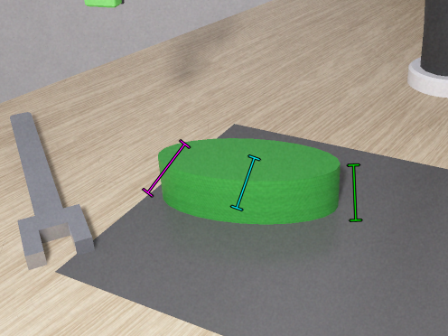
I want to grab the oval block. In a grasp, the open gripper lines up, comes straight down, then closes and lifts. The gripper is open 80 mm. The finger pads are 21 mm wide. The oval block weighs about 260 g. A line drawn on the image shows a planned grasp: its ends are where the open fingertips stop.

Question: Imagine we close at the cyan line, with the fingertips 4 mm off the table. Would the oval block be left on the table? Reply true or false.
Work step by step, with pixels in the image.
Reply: Open fingertips: (236, 208) and (254, 157)
Way in: a finger hits the oval block at (221, 170).
Answer: true
